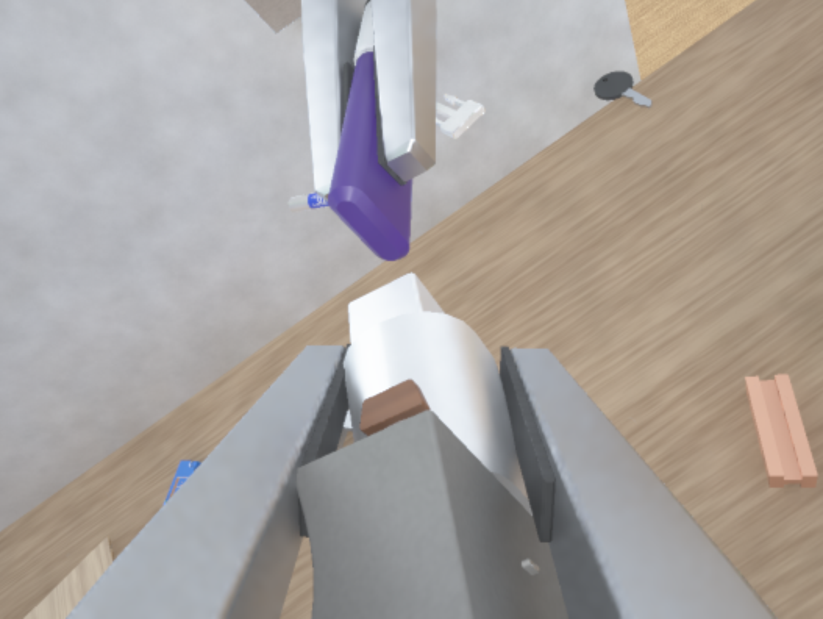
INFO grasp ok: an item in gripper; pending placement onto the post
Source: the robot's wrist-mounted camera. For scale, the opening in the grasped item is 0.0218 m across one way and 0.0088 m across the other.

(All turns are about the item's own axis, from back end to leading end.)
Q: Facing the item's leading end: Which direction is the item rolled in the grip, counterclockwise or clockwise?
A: Clockwise
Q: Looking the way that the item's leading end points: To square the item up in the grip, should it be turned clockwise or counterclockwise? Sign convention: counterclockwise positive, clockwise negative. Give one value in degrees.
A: -27.7
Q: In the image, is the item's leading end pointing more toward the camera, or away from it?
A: Away
